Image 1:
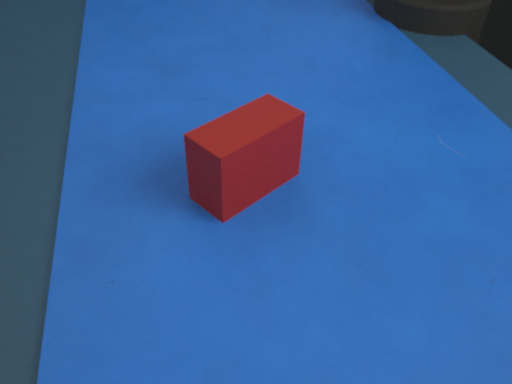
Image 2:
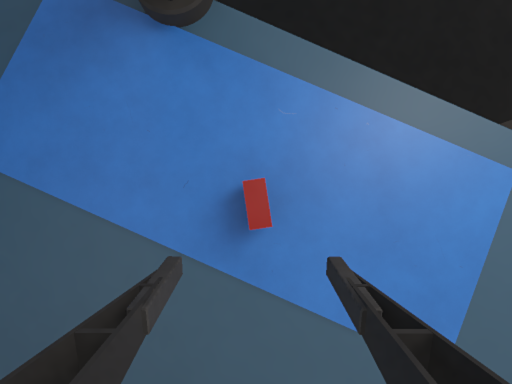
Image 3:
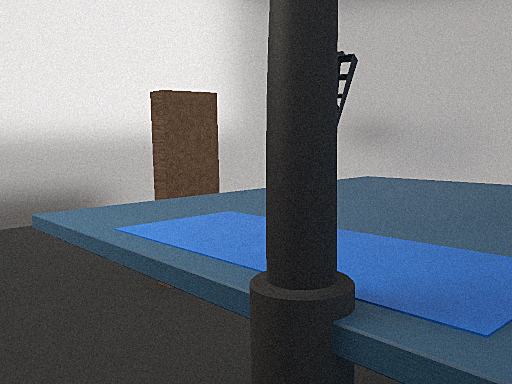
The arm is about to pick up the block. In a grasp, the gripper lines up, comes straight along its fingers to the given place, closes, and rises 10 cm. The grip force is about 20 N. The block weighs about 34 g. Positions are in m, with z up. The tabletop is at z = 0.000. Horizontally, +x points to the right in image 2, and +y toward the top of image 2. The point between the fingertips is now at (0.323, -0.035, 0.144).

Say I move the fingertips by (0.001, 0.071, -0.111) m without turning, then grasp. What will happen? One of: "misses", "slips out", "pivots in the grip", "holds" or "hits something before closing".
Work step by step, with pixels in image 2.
Open fingertips: (218, 167) and (293, 167)
Their height above the table: 0.032 m
Way in: clear.
Between the pads: nothing. They close 0.006 m to the side of it.
Answer: misses
